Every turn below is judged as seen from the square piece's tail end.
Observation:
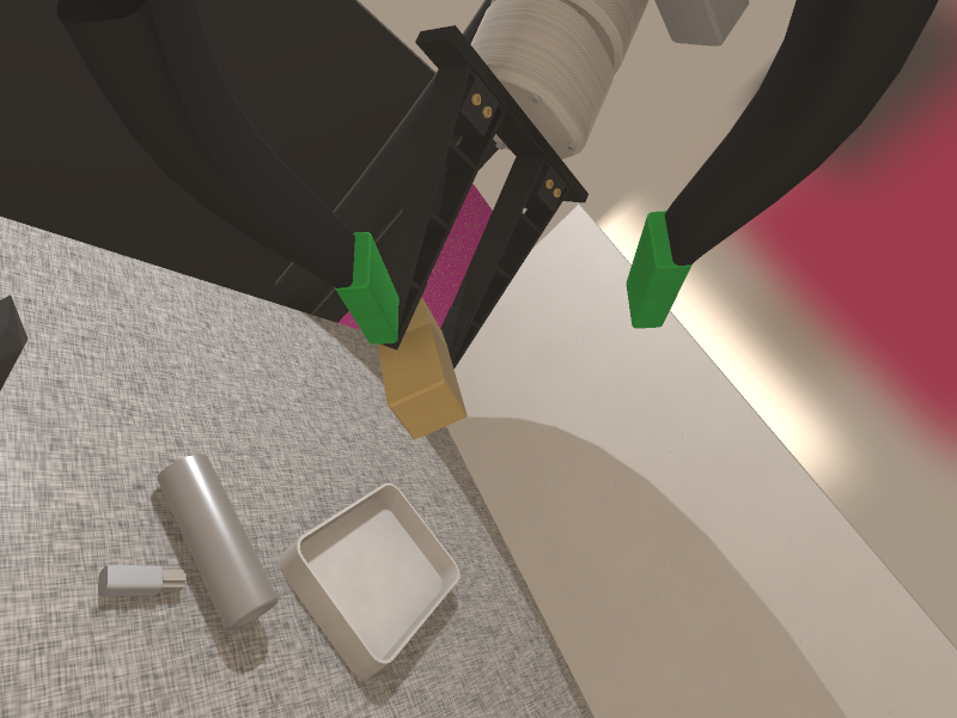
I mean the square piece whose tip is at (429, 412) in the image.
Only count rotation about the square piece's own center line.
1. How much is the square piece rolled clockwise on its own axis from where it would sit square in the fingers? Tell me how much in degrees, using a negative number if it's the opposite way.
-19
